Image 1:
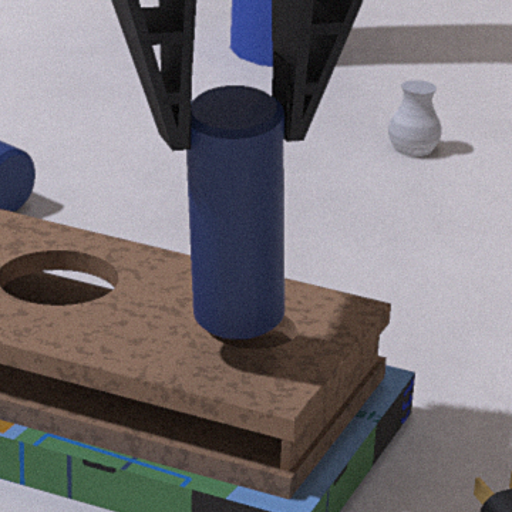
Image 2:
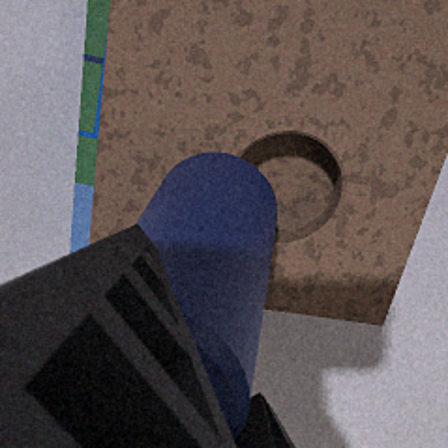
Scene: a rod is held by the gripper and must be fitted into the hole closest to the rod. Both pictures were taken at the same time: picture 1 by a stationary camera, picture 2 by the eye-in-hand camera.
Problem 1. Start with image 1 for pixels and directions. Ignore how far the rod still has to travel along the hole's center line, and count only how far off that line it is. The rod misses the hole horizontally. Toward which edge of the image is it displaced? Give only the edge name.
left

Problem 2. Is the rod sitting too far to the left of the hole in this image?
Yes

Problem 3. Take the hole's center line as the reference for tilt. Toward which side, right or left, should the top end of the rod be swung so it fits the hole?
right

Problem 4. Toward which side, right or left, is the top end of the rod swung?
left

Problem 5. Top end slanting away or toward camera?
toward

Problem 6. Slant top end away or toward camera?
away

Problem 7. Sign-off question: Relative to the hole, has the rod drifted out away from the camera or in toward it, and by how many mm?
In toward the camera, 17 mm

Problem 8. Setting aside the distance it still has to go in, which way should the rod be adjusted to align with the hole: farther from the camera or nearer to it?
Farther
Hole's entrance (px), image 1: (252, 325)
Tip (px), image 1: (239, 315)
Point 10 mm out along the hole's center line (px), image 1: (253, 298)
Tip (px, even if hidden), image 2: (217, 210)
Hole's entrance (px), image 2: (285, 191)
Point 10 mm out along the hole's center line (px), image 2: (290, 206)
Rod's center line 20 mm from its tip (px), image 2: (204, 243)
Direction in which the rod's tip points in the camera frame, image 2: [0.16, -0.51, 0.85]
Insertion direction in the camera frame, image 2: [-0.01, -0.53, 0.85]
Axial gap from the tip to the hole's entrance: 0.013 m
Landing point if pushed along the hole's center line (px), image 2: (215, 190)
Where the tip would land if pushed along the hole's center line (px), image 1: (237, 350)
